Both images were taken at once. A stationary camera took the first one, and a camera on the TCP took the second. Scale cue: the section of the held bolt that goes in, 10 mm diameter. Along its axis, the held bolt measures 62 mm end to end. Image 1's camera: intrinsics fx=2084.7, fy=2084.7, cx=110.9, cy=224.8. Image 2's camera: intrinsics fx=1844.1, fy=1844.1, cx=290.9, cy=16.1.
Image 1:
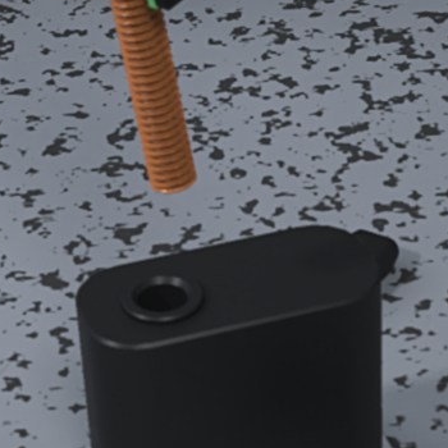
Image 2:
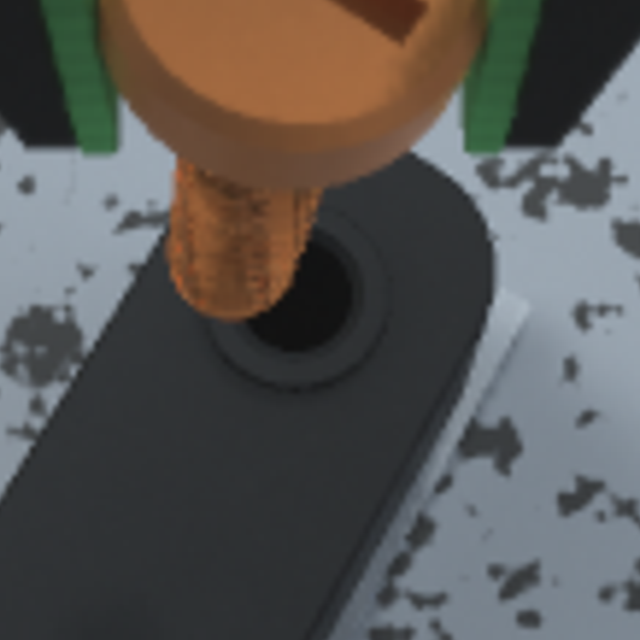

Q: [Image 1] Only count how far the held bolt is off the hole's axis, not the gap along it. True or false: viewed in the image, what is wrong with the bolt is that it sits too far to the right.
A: True
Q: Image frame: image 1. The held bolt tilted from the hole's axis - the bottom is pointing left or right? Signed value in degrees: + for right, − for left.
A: +7
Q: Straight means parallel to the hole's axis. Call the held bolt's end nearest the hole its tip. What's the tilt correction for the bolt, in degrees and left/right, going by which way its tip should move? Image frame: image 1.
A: 7° left
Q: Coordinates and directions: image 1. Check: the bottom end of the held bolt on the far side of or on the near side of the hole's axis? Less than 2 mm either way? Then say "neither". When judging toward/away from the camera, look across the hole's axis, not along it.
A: neither
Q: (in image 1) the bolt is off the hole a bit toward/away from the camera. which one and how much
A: toward, 1.1 mm
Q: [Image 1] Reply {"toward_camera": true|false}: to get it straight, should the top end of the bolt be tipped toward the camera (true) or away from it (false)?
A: {"toward_camera": true}
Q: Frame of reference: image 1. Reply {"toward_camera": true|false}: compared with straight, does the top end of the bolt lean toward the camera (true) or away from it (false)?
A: {"toward_camera": false}
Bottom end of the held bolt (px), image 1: (173, 182)
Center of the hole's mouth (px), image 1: (162, 294)
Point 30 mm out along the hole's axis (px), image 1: (152, 174)
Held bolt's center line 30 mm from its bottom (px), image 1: (146, 50)
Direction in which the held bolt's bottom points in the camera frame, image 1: [0.20, 0.85, 0.49]
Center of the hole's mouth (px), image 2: (294, 293)
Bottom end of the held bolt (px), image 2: (230, 258)
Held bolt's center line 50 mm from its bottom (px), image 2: (279, 40)
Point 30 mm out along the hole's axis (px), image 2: (276, 225)
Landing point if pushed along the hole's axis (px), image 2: (255, 317)
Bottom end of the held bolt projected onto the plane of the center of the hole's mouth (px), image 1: (181, 295)
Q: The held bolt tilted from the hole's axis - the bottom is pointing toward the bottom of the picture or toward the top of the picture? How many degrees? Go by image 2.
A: Down, 2°
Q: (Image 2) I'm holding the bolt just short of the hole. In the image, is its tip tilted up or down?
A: Down
